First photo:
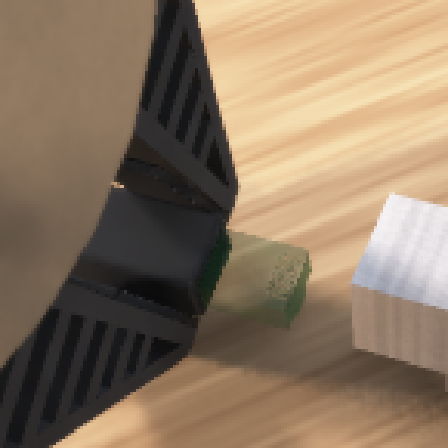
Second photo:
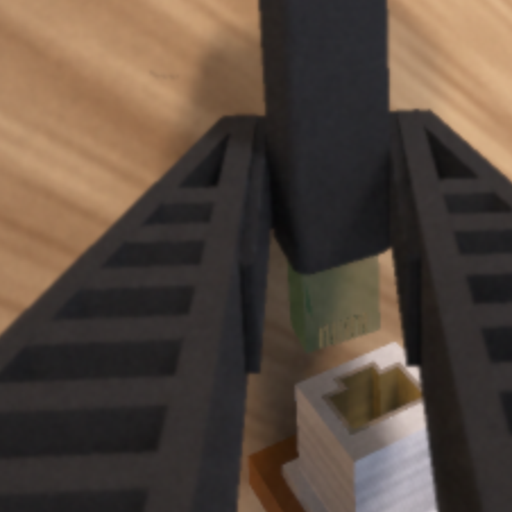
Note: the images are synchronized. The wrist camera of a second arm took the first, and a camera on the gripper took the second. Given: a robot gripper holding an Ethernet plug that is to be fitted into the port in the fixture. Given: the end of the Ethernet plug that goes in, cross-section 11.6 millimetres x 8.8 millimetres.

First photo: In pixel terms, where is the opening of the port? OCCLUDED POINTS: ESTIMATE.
(372, 271)
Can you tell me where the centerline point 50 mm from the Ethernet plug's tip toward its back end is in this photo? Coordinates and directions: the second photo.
(322, 15)
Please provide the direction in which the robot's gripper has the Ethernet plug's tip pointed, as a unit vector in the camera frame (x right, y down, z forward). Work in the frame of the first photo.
[0.94, 0.27, -0.20]
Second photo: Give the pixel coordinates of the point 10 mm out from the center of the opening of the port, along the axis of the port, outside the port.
(375, 340)
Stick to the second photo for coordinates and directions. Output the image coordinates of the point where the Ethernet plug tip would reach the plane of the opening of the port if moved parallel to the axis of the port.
(337, 390)
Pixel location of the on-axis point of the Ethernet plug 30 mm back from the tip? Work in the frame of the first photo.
(128, 244)
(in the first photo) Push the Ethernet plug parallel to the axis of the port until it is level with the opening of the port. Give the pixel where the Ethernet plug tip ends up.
(363, 308)
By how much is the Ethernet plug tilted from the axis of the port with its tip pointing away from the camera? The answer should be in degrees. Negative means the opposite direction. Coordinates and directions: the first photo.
2
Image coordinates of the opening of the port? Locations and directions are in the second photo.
(376, 396)
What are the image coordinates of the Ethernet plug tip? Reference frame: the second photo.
(335, 328)
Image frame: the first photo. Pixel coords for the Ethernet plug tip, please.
(298, 290)
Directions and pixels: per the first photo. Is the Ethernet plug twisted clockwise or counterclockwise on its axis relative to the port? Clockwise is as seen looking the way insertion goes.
Clockwise
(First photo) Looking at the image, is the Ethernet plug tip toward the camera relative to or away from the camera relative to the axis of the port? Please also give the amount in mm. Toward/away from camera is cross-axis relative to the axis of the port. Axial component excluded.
Away, 1.1 mm
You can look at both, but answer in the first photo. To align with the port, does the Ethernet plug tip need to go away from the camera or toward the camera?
Toward
